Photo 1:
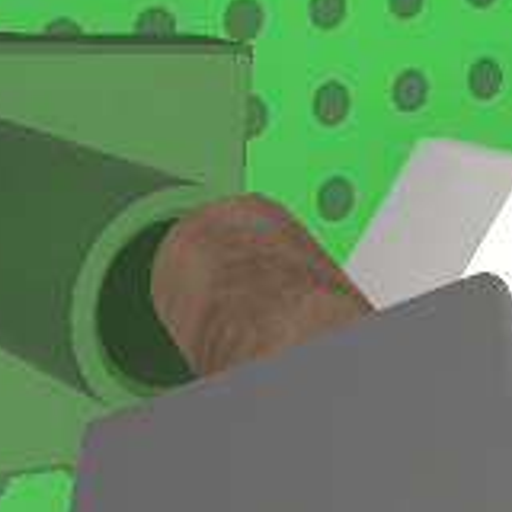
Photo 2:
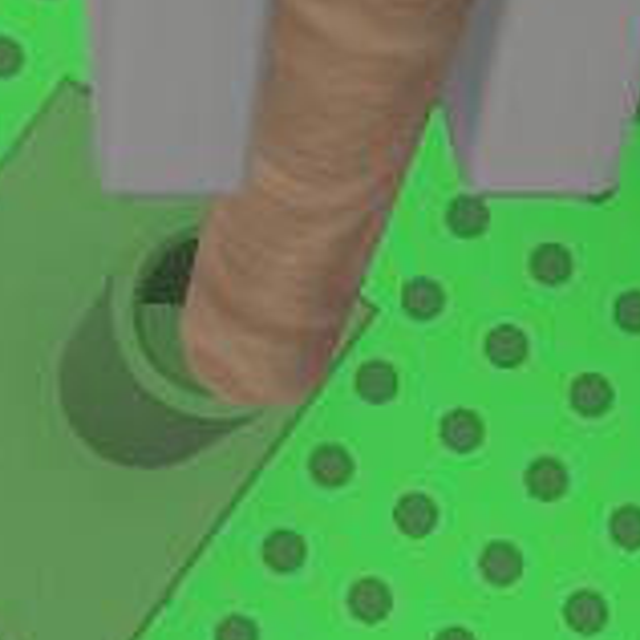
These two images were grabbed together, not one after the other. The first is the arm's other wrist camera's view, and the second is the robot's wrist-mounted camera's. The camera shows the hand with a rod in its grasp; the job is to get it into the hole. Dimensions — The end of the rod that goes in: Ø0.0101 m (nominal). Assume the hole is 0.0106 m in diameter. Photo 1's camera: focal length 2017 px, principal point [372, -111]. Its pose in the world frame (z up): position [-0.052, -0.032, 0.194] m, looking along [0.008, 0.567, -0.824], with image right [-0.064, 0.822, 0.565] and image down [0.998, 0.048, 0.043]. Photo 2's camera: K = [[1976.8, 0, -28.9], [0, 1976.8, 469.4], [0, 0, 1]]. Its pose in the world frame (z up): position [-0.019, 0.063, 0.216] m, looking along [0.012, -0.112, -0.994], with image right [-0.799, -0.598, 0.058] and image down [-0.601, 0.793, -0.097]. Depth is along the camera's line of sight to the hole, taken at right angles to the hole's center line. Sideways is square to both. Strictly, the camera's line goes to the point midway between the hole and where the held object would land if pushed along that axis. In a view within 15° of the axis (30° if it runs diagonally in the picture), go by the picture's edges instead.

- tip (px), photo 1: [231, 271]
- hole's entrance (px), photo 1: [180, 304]
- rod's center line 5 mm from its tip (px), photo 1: [258, 307]
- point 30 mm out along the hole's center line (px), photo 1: [477, 434]
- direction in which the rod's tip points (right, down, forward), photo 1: [-0.37, -0.24, 0.90]
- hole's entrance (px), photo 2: [220, 309]
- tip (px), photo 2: [257, 336]
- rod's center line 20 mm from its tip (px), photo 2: [305, 179]
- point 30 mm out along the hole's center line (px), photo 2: [326, 207]
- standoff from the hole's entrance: 4.1 mm
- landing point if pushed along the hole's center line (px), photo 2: [245, 346]
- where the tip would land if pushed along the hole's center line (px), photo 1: [197, 258]

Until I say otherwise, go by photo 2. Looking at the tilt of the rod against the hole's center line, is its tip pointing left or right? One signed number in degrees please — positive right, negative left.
3

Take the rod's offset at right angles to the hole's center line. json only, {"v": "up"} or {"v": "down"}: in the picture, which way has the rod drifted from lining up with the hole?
{"v": "down"}

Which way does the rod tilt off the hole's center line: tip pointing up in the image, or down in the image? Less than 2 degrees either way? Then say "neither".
down

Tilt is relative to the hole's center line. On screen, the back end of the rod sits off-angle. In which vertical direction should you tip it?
Down
